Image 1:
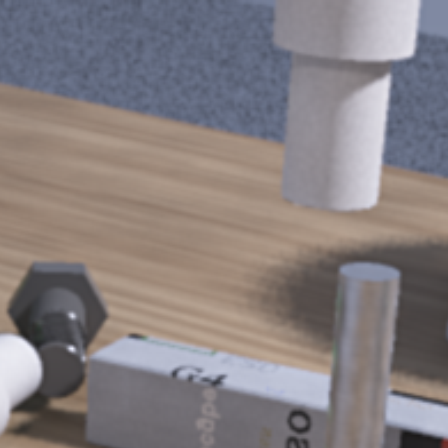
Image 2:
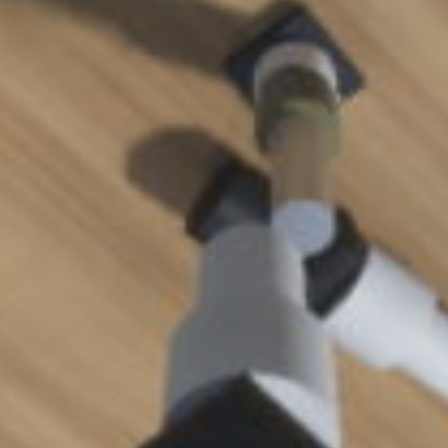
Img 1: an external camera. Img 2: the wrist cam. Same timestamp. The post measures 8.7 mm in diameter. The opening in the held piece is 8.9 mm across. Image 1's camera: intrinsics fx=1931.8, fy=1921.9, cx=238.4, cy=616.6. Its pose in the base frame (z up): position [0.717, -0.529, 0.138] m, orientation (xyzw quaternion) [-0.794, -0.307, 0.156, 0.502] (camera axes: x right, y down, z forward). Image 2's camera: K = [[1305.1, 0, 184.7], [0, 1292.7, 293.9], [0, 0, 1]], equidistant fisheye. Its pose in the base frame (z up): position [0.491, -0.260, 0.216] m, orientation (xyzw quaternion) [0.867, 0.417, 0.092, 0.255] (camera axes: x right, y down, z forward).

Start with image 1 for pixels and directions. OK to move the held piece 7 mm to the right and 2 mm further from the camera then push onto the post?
Yes. It's already straight, so go ahead.
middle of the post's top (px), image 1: [369, 271]
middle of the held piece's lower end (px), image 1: [328, 198]
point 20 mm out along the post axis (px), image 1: [383, 131]
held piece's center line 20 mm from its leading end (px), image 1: [342, 53]
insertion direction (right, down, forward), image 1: [-0.06, 0.89, 0.45]
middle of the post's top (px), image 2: [303, 227]
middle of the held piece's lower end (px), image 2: [250, 268]
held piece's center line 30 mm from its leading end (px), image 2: [250, 406]
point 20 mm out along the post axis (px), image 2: [307, 304]
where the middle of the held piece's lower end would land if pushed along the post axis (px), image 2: [251, 229]
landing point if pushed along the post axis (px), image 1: [322, 272]

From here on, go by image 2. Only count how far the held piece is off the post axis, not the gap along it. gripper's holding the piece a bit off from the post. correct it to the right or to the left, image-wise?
to the right
